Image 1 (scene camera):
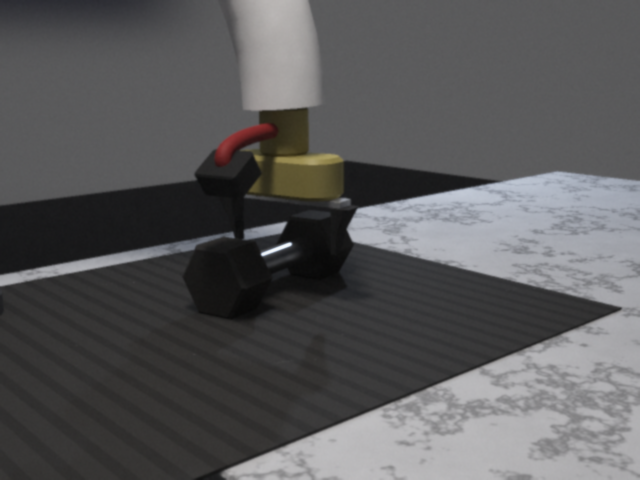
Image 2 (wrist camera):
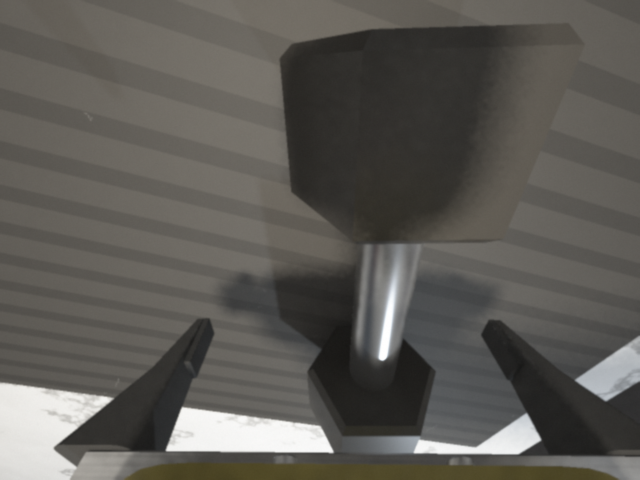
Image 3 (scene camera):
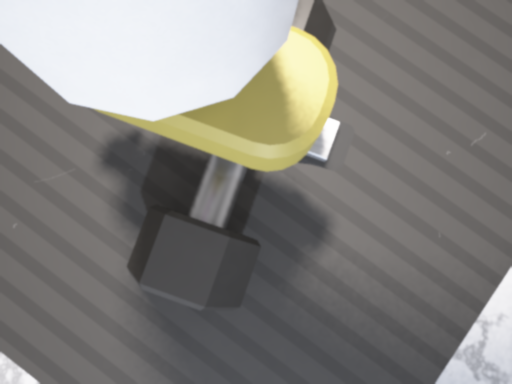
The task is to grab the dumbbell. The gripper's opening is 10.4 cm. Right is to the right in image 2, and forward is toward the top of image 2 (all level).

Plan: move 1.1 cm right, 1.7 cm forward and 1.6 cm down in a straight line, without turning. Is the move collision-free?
Yes.
